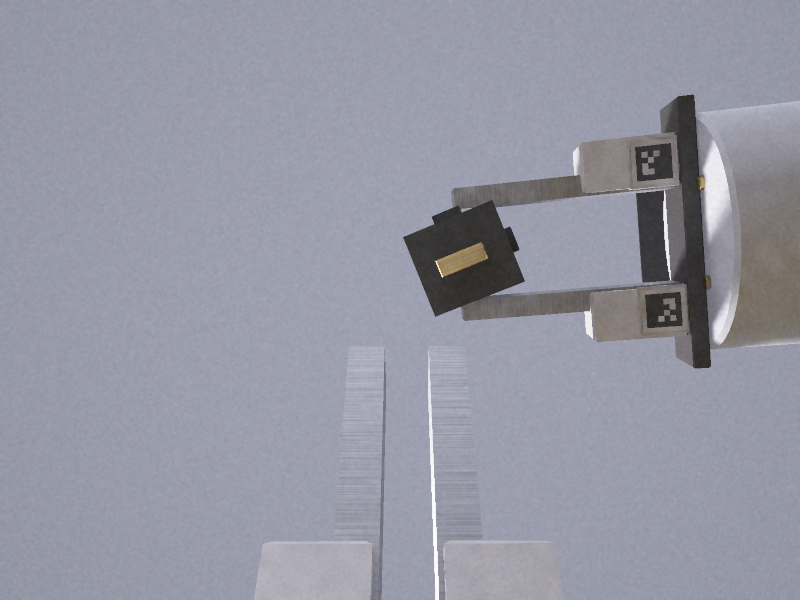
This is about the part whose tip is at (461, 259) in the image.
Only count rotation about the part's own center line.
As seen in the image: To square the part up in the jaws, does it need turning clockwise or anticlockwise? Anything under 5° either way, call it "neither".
Clockwise
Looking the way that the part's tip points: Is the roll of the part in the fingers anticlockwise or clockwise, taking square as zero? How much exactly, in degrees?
16.9° clockwise
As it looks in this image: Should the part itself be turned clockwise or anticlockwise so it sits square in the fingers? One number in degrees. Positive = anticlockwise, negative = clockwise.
-16.9
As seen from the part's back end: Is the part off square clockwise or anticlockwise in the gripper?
Clockwise
